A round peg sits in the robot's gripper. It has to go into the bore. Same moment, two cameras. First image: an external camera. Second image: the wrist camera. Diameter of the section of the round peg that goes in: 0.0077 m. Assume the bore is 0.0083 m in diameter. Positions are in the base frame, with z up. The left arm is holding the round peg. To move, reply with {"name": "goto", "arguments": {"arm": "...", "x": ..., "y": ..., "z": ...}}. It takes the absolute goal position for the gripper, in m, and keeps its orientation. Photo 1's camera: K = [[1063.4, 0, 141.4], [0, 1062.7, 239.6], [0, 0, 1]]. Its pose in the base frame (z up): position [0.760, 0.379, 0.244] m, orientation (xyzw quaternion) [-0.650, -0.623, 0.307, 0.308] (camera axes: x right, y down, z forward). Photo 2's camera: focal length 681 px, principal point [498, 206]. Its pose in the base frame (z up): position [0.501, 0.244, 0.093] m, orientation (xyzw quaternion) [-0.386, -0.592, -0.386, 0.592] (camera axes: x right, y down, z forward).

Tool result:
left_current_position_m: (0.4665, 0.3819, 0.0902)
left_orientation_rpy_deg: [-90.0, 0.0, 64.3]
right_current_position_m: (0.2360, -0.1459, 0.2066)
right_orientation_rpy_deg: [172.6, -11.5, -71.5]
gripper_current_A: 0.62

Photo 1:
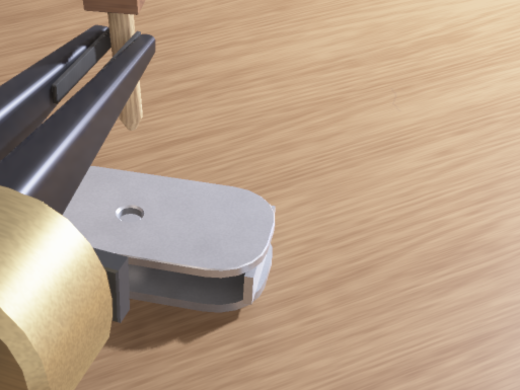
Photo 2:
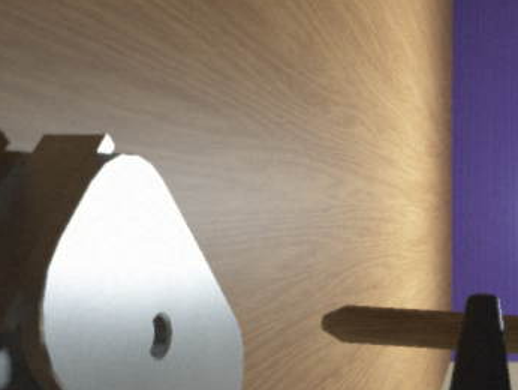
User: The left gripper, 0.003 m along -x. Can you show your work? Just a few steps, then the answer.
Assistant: Now at (0.4665, 0.3819, 0.0902)
Move by (-0.0030, 0.0000, 0.0000)
x: 0.4665 - 0.0030 = 0.4635
y: 0.3819 + 0.0000 = 0.3819
z: 0.0902 + 0.0000 = 0.0902
Answer: {"name": "goto", "arguments": {"arm": "left", "x": 0.4635, "y": 0.3819, "z": 0.0902}}
